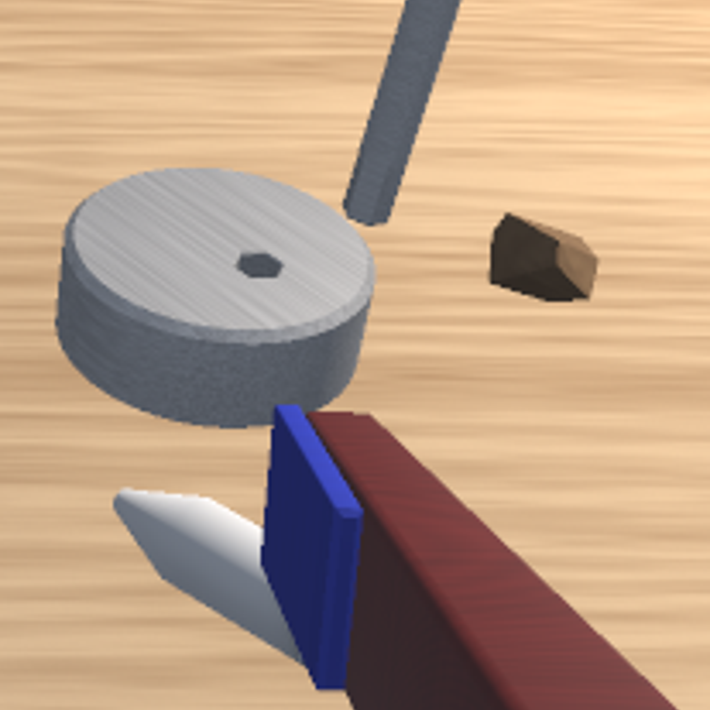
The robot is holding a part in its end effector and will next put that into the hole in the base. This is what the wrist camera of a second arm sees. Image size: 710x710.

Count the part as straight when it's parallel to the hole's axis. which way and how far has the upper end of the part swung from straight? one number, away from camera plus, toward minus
+8°

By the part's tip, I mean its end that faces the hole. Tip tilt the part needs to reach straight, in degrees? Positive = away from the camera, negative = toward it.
+8°

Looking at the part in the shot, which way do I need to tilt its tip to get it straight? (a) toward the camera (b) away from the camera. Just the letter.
b

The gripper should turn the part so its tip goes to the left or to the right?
So the tip goes to the right.

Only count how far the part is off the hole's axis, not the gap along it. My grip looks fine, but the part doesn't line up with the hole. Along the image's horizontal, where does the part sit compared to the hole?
To the right of it.

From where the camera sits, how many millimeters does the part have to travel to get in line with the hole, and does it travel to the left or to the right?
14 mm, to the left

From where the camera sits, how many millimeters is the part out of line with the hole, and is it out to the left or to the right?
14 mm, to the right
